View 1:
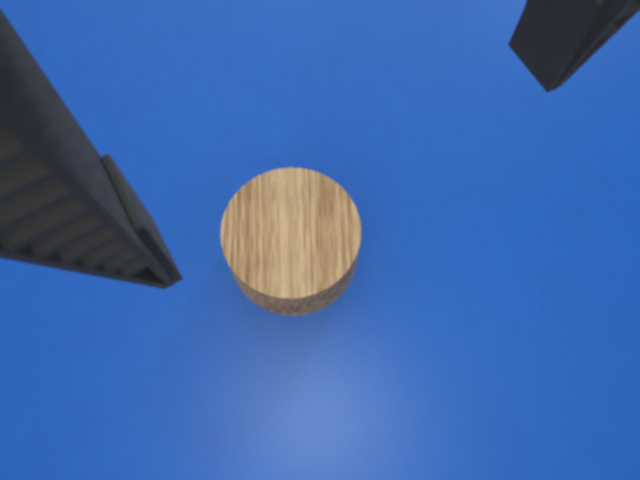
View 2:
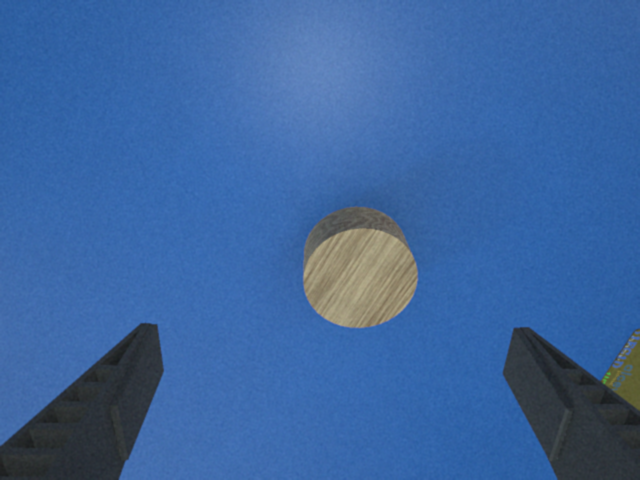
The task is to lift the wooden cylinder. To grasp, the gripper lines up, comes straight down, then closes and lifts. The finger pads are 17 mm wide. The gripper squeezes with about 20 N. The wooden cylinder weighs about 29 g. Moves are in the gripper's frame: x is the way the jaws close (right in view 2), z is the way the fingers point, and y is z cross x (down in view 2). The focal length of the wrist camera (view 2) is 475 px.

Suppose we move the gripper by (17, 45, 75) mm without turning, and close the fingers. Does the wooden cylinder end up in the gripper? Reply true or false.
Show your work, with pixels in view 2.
Open fingertips: (251, 323) and (464, 326)
Their height above the table: 15 mm
Way in: clear.
The fingers overlap it by 10 mm from their tips.
They only catch its edge, so the first finger pushes it aside.
Answer: false
